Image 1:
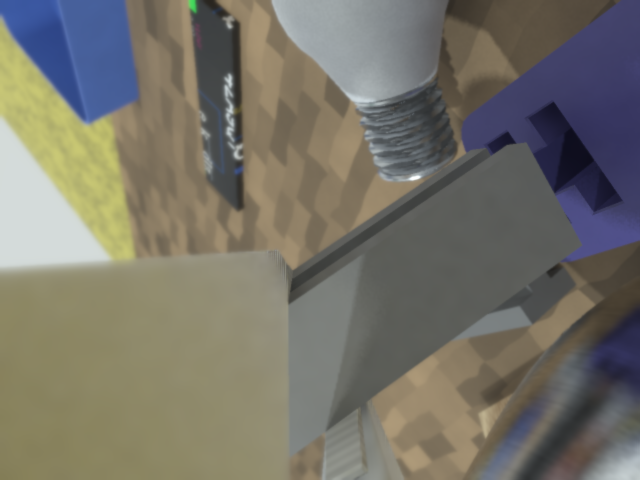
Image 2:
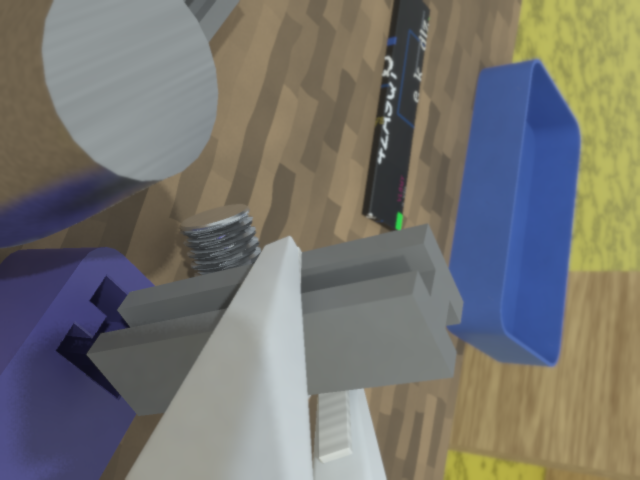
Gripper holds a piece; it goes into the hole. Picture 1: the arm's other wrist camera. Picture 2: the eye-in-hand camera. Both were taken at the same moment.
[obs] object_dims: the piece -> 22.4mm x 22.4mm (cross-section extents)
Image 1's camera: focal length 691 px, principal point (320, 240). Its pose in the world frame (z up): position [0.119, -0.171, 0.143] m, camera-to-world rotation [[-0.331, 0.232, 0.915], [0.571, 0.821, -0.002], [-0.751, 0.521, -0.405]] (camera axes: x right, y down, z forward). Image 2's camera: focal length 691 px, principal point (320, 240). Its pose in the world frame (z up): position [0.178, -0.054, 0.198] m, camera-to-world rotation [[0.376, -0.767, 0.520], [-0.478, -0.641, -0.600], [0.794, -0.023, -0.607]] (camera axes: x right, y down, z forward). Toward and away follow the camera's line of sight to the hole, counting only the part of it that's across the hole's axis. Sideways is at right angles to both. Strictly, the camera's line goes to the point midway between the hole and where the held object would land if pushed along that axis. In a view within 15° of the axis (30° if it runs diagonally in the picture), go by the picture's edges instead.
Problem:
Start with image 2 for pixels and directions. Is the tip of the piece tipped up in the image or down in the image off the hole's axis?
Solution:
Down

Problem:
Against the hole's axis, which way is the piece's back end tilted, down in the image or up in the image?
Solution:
Up

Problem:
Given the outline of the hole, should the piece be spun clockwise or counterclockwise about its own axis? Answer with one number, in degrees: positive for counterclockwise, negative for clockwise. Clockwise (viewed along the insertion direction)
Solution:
11.0

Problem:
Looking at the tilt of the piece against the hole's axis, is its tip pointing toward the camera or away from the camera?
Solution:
Toward

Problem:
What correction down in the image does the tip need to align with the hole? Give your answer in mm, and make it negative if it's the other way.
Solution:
-3.3

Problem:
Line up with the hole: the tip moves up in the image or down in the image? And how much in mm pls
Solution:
Up, 3.3 mm

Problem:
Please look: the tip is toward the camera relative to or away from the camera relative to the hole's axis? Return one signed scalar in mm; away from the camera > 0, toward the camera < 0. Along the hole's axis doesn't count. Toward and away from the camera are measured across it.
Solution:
-1.7

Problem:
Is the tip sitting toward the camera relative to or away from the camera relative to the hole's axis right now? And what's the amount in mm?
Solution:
Toward, 1.7 mm
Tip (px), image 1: (523, 194)
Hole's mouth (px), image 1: (548, 171)
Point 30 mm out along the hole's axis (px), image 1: (453, 246)
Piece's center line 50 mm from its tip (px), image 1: (318, 337)
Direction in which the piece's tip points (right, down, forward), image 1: [0.82, -0.55, 0.16]
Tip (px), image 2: (133, 352)
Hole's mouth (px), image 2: (112, 337)
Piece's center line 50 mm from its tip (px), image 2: (301, 323)
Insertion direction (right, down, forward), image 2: [-0.79, 0.02, 0.61]
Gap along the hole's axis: 12.1 mm
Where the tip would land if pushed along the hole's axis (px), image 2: (105, 349)
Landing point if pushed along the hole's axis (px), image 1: (560, 165)
